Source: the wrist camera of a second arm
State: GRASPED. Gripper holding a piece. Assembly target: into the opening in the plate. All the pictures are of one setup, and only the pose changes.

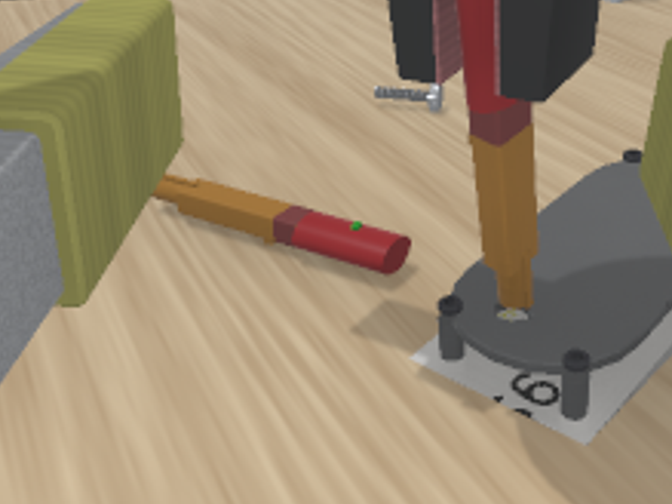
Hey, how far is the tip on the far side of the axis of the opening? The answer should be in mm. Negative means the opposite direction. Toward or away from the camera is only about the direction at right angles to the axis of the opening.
1.3
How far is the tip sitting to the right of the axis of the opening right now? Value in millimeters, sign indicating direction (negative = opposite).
0.4
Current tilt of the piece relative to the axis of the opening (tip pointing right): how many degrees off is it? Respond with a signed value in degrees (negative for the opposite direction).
2.8
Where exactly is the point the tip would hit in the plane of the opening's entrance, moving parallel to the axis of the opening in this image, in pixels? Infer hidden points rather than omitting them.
[514, 304]
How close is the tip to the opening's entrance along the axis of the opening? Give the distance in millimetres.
1.6 mm

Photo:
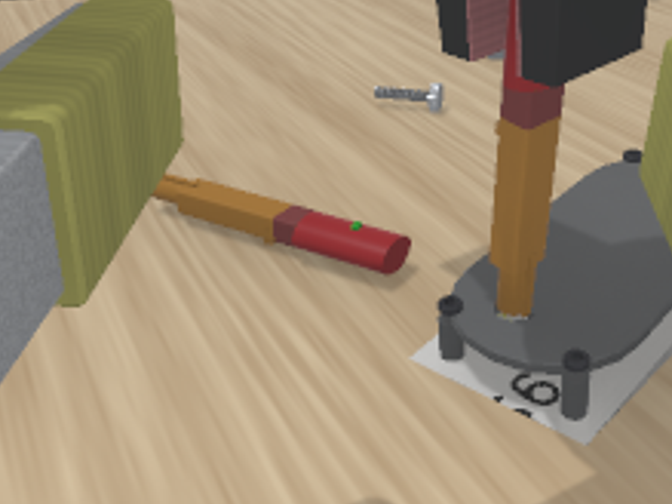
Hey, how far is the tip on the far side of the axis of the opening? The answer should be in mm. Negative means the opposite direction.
0.1
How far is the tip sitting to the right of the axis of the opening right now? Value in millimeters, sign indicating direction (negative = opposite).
0.0
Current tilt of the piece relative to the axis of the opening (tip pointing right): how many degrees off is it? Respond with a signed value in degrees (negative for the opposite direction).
-4.4
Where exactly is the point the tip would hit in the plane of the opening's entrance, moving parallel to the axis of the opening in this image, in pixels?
[512, 308]
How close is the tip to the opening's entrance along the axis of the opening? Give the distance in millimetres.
0.7 mm

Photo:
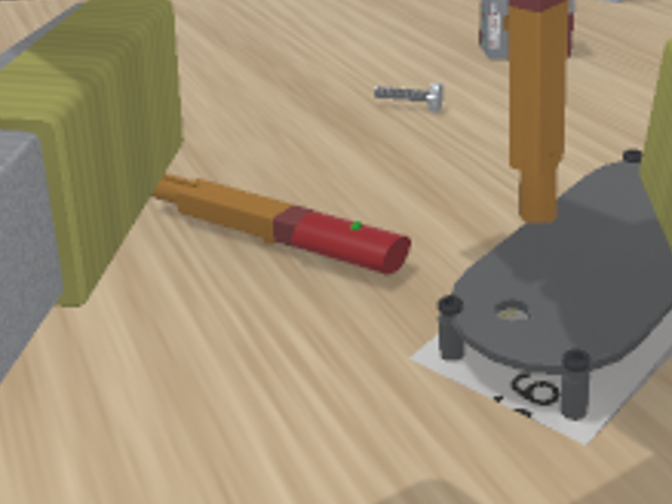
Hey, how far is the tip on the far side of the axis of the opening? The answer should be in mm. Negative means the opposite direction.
7.1
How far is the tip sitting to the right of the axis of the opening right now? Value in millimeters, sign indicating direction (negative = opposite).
4.3
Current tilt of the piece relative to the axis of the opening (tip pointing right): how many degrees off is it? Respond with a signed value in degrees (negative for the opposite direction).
0.0
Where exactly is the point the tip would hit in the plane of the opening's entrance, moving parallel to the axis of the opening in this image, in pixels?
[534, 287]
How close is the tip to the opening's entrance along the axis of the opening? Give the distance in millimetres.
16.4 mm

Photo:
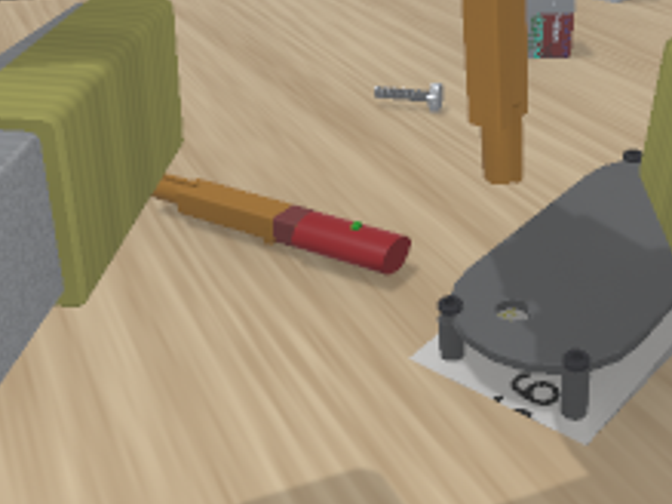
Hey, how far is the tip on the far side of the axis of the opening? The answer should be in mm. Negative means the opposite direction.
-2.6
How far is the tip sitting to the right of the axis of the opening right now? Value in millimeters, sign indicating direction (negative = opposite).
-1.8
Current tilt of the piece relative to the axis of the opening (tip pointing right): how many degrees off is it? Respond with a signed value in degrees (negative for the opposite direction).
1.4
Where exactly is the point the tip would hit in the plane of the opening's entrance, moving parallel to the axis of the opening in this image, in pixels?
[502, 317]
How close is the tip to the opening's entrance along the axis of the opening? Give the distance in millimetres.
30.0 mm

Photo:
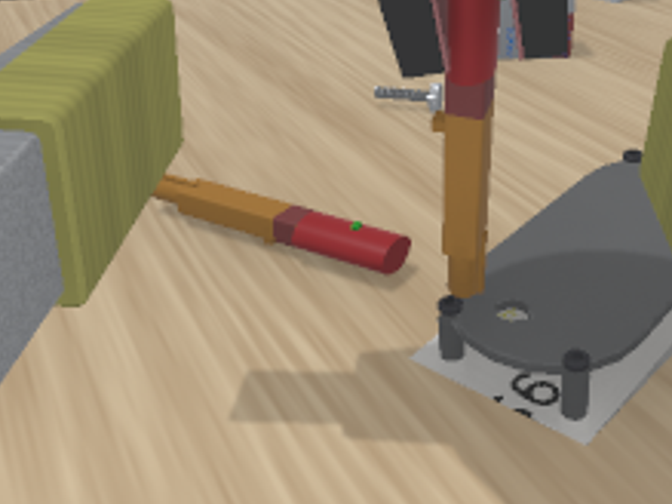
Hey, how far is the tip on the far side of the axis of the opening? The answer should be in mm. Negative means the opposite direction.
4.1
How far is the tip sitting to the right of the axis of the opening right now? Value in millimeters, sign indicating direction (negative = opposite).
-9.2
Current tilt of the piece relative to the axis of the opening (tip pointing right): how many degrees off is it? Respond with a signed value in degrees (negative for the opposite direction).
-3.4
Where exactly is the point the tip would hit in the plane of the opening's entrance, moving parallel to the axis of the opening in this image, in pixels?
[463, 296]
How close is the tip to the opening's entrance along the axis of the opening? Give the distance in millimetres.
2.1 mm

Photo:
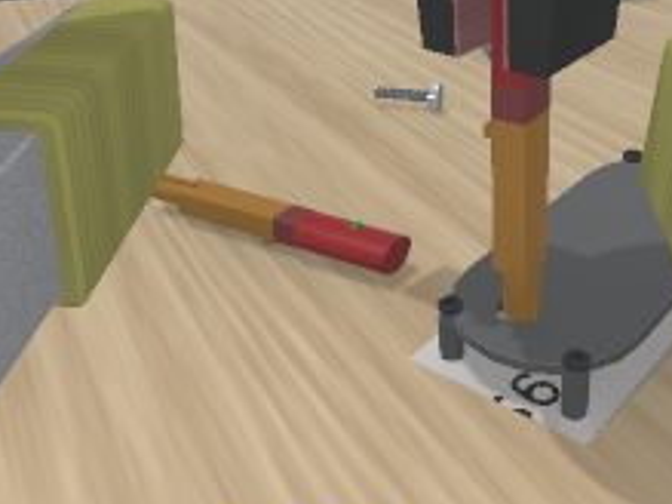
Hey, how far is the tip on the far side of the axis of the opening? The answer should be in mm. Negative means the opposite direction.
-3.5
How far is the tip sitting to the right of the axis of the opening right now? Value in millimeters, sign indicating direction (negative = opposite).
1.5
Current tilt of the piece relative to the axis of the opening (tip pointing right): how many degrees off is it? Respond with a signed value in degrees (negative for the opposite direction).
0.0
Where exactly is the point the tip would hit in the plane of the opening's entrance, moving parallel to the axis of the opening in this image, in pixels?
[519, 320]
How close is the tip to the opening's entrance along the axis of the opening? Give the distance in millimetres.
2.0 mm

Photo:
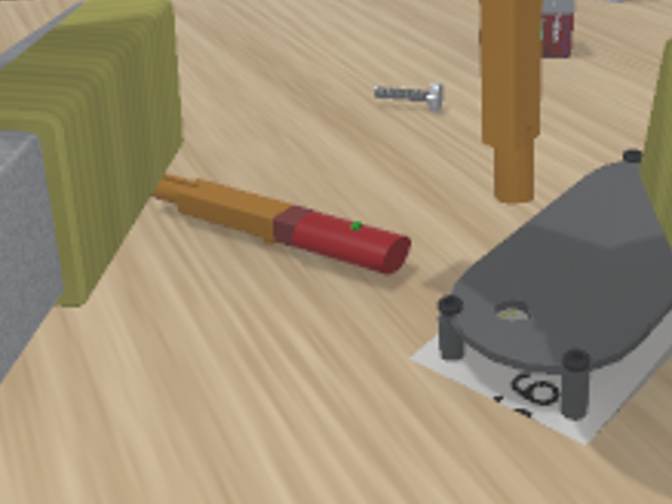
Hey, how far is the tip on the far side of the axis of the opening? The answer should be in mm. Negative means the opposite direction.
0.0
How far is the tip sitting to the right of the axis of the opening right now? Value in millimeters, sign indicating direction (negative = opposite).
0.0
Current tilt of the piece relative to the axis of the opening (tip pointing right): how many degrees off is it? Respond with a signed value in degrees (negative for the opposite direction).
0.0
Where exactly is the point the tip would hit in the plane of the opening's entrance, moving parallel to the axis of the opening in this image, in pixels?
[511, 308]
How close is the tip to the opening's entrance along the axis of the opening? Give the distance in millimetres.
24.6 mm

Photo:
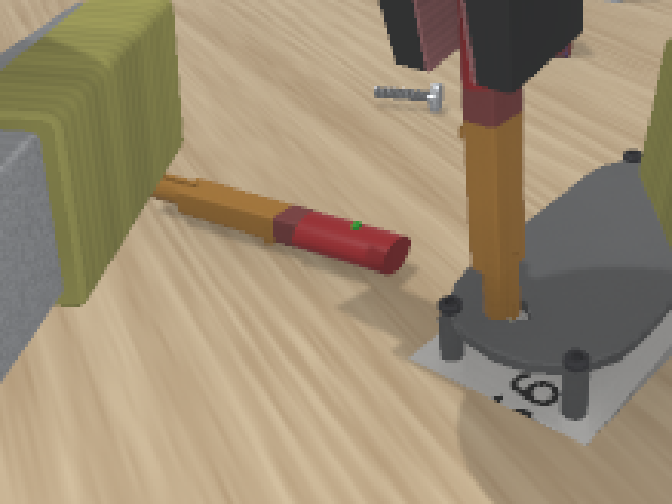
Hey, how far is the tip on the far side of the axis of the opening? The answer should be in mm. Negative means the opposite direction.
-1.2
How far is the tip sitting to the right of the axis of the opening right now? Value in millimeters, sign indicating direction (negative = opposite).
-2.3
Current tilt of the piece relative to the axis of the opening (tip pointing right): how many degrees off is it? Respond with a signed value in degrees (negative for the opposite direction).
1.0
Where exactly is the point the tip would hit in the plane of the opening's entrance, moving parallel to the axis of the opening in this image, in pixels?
[499, 312]
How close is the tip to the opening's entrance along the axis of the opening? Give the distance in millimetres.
0.5 mm
